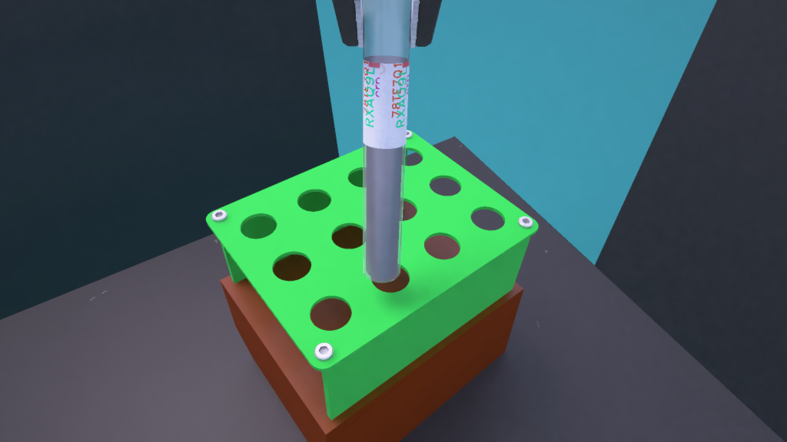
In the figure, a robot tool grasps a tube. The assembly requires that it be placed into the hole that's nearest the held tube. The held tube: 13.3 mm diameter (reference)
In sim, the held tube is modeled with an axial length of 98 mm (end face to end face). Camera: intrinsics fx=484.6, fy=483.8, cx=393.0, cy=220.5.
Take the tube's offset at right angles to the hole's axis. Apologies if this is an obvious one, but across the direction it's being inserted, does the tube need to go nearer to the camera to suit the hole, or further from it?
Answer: further

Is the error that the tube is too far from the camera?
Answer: No

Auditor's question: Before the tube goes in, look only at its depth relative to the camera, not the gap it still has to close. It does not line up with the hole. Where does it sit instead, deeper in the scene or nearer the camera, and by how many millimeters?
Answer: Nearer the camera, 7.5 mm

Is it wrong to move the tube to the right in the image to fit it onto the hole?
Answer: No

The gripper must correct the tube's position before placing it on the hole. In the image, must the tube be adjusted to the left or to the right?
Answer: To the right

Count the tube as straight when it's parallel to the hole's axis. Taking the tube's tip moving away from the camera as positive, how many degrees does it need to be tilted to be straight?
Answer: 17°
